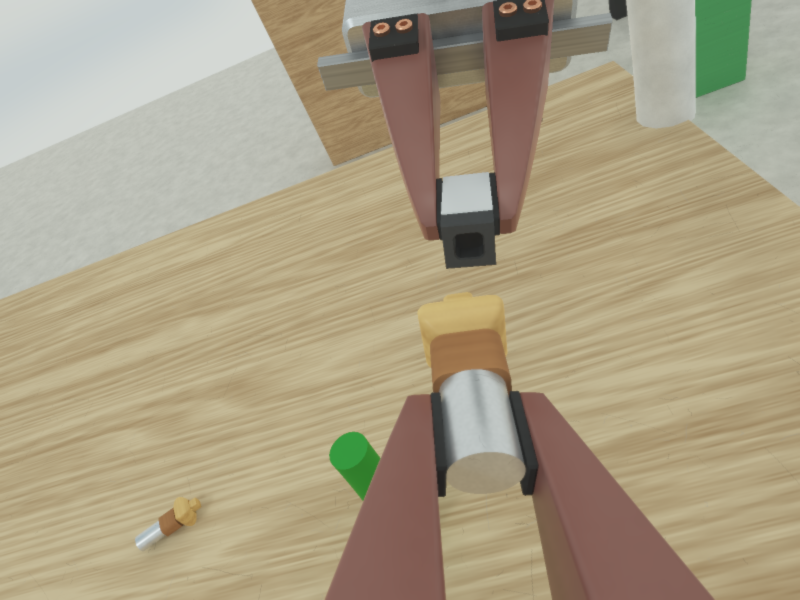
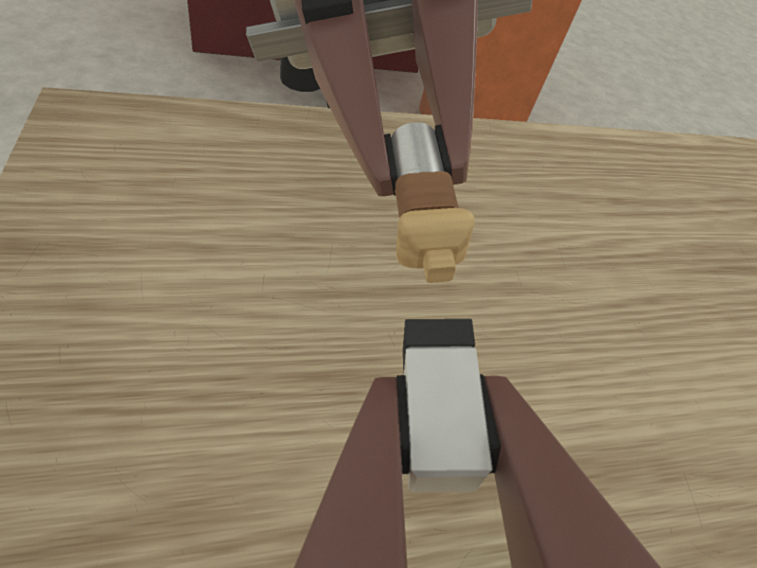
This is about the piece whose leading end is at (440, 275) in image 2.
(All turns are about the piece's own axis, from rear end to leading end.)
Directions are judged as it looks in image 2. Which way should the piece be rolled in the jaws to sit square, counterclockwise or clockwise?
Counterclockwise
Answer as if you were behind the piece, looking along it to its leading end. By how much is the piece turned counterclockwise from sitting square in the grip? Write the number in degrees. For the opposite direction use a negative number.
8
